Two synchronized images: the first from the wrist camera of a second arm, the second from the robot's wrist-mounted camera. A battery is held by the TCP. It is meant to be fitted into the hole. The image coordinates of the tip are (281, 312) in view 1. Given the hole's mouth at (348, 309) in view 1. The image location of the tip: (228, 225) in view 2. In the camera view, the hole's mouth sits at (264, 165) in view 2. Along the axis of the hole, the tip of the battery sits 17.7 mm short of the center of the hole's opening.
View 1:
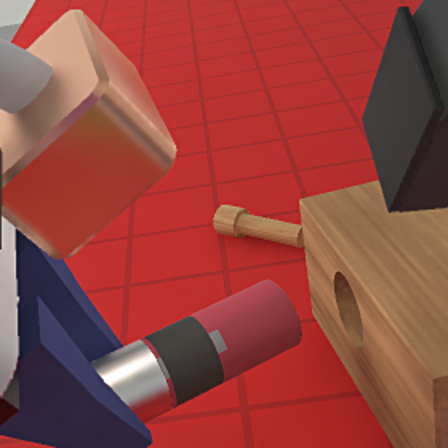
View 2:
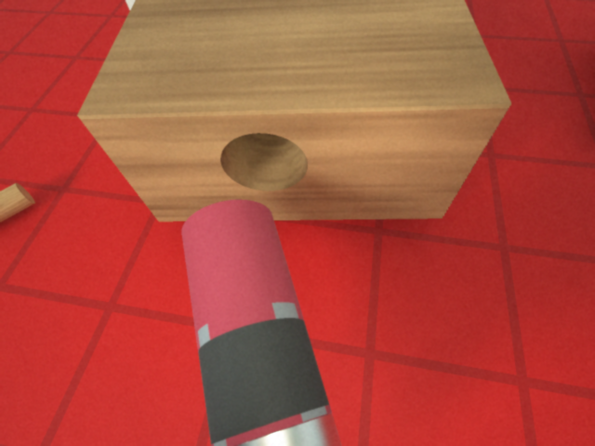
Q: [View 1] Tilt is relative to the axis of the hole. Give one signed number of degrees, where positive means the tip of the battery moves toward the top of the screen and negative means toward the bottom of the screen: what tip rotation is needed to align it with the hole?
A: -11
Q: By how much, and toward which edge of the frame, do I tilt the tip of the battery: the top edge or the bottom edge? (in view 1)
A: 11° toward the bottom edge
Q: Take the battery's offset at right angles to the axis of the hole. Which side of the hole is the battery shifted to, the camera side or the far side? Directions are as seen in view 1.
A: The far side, 6.2 mm.
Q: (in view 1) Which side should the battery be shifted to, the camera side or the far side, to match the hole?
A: The camera side, 6.2 mm.
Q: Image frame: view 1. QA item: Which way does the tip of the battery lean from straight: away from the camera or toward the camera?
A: The tip leans 13° away from the camera.
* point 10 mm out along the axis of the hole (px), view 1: (314, 317)
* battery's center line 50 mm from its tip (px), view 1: (131, 386)
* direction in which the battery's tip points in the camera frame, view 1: [0.88, -0.35, 0.32]
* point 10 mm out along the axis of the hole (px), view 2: (261, 196)
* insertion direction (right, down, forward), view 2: [0.02, -0.86, 0.51]
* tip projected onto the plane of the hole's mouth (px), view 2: (236, 167)
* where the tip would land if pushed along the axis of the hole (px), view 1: (339, 297)
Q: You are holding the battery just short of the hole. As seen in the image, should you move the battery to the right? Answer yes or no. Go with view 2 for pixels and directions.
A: Yes
